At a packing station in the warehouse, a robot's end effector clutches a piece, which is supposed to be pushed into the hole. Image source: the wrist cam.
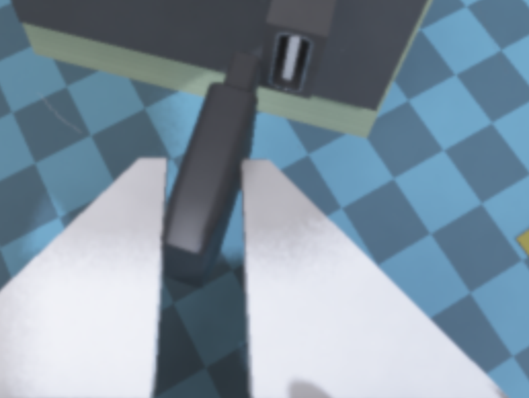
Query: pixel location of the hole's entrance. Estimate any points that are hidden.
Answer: (289,63)

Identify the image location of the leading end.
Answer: (245,79)

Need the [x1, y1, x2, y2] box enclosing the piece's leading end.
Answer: [231, 50, 261, 106]

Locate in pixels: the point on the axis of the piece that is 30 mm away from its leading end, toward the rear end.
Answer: (184,261)

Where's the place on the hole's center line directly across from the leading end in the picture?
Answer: (287,73)

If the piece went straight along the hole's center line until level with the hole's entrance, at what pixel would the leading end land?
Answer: (248,69)

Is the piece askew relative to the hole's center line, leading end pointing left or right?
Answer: Right

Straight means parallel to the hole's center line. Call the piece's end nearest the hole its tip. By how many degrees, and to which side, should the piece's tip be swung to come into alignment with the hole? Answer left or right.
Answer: 3 degrees, left

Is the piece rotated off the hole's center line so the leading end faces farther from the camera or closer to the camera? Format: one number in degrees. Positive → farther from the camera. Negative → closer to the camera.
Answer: 2

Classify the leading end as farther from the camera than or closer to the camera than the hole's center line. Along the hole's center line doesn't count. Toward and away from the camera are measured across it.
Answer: Farther

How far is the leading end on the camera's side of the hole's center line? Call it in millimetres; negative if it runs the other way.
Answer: -6

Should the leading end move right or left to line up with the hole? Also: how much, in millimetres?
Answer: Right, 6 mm
